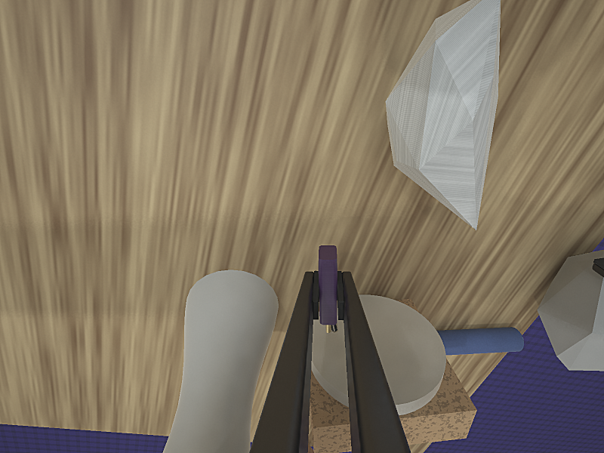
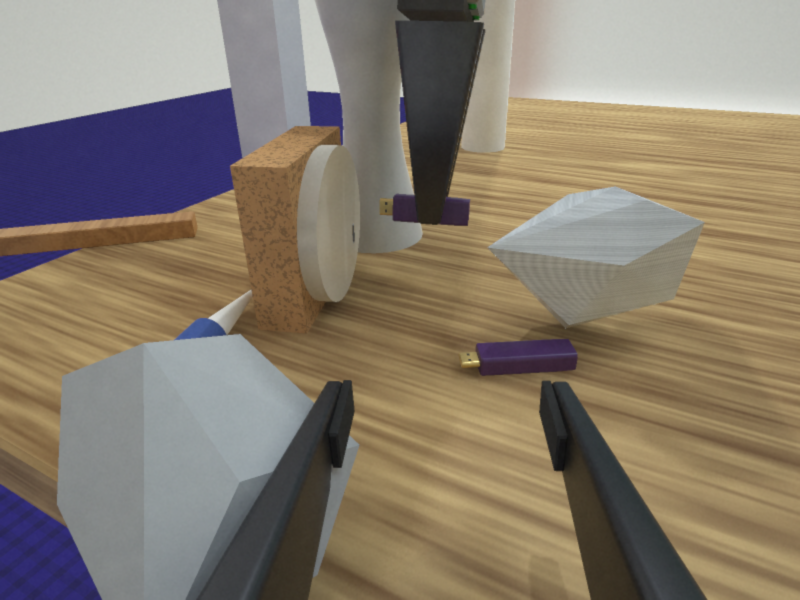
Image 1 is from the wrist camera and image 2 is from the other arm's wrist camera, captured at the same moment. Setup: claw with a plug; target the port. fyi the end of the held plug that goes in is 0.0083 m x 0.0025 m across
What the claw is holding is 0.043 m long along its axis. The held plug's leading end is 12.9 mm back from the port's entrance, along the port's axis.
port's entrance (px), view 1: (333, 325)
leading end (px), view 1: (328, 327)
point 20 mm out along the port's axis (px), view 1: (333, 297)
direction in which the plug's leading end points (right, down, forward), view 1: [0.04, 0.90, 0.44]
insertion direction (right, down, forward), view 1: [0.04, 0.88, 0.47]
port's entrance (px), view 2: (353, 233)
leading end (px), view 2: (379, 206)
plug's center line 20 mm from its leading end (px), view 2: (420, 209)
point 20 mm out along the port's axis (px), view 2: (392, 235)
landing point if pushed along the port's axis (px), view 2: (354, 205)
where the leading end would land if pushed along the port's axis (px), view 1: (328, 345)
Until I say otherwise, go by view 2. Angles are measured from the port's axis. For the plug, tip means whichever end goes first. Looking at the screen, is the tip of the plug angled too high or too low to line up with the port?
Too high
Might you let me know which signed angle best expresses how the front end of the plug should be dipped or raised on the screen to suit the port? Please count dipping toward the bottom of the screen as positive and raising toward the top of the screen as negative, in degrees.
+2°
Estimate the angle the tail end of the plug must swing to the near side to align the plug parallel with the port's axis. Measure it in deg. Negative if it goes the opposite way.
1
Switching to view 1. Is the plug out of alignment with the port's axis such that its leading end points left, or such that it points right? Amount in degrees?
1° right
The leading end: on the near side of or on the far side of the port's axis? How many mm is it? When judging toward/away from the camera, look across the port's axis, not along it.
13.6 mm to the near side
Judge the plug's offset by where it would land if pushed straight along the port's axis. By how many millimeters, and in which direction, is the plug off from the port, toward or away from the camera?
13.6 mm toward the camera
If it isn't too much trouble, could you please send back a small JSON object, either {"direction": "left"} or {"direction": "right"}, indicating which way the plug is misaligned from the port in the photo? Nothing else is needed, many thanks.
{"direction": "left"}
